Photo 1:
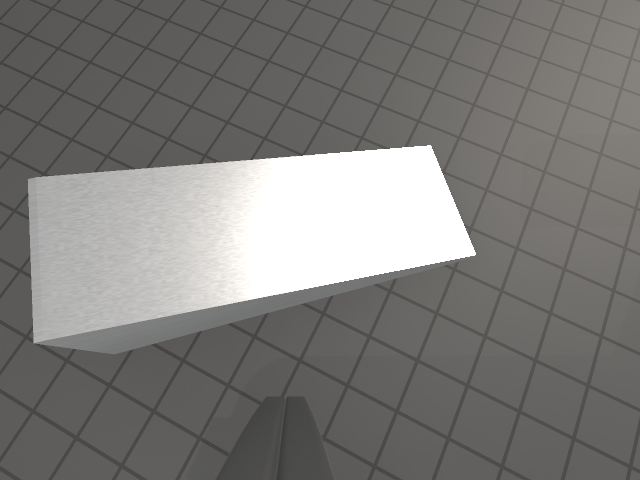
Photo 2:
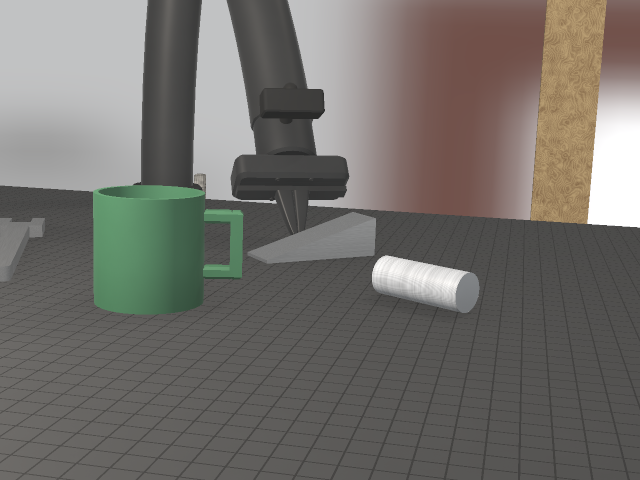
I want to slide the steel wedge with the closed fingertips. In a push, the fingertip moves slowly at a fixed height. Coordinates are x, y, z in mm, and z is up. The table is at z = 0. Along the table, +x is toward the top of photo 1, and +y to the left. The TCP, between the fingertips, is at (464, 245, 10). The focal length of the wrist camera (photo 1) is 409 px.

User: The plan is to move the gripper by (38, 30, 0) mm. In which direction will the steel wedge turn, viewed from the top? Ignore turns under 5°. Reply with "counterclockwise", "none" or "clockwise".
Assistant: clockwise

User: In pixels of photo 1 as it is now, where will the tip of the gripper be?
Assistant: (187, 265)

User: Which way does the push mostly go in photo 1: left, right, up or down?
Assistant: up

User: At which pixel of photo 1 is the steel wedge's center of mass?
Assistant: (227, 244)

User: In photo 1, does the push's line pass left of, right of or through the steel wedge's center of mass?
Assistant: Left of it
